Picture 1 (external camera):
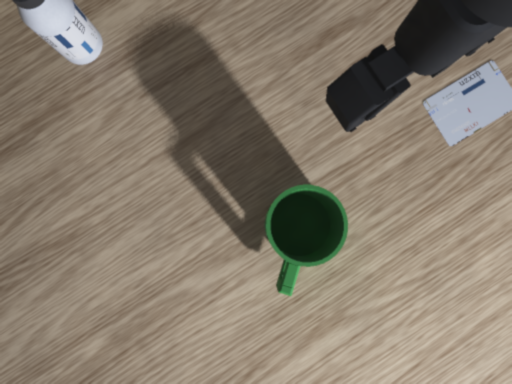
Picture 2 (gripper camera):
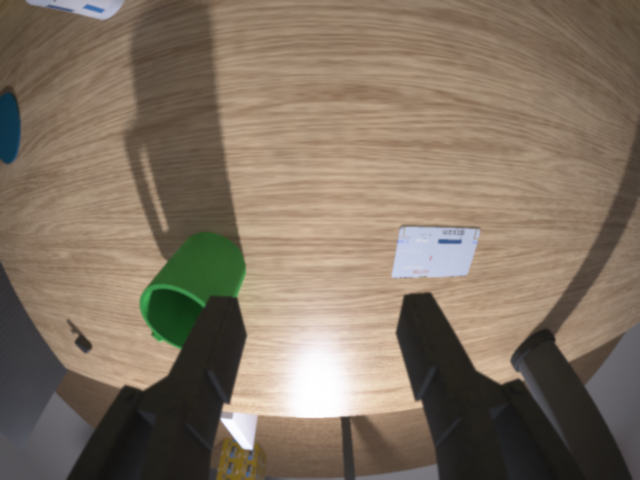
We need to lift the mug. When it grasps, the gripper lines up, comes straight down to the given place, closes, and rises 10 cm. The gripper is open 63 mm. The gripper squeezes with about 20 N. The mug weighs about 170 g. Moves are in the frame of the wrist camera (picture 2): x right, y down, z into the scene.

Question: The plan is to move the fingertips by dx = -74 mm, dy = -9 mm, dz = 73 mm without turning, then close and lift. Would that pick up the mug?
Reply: No.
